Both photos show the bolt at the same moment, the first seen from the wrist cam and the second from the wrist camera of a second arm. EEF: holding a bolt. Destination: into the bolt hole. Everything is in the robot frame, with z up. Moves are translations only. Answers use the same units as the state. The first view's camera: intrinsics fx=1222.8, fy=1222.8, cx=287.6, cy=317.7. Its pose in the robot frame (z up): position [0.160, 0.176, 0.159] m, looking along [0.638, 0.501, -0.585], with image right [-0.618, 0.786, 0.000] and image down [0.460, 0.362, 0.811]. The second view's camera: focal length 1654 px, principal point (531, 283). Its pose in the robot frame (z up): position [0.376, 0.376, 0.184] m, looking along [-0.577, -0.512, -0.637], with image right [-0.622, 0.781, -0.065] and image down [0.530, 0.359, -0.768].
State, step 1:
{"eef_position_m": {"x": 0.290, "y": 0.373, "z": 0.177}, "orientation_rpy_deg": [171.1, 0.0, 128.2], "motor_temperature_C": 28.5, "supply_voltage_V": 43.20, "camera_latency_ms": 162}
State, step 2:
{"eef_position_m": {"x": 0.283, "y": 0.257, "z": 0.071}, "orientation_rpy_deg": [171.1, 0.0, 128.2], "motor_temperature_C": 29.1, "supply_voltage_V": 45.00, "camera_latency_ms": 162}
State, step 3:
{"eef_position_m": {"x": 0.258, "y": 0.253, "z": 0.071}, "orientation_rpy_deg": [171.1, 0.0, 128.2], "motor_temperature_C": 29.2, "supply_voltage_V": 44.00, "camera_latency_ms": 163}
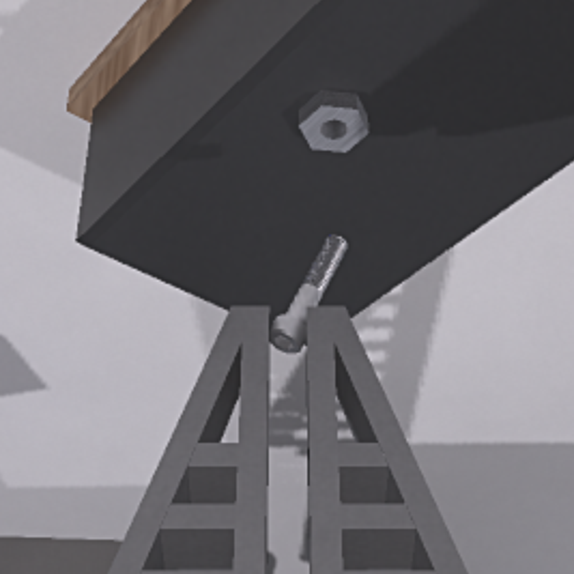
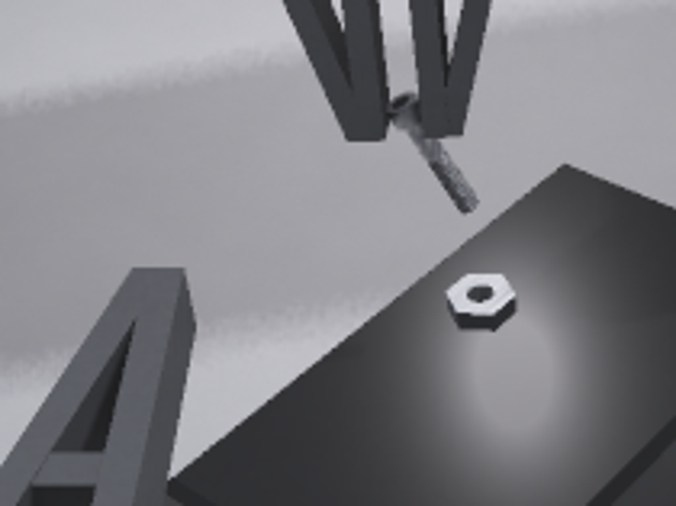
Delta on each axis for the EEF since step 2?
{"x": -0.025, "y": -0.004, "z": 0.000}
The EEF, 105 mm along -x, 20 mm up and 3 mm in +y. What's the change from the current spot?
{"x": -0.105, "y": 0.003, "z": 0.020}
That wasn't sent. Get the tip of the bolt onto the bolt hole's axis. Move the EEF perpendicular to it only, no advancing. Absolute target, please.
{"x": 0.256, "y": 0.251, "z": 0.071}
